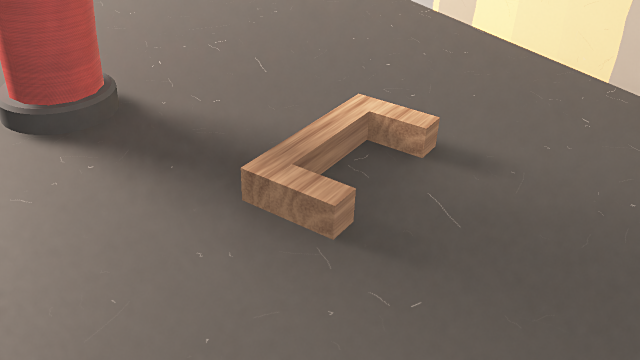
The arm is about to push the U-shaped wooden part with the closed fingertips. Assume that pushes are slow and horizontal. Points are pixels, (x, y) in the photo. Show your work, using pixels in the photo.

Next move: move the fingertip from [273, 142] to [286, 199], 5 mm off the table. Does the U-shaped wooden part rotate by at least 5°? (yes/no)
Center of mass: [336, 151]
Looking along the push, its line passes 40 mm right of the center of mass.
Pushing on the right turns it counterclockwise.
Answer: yes
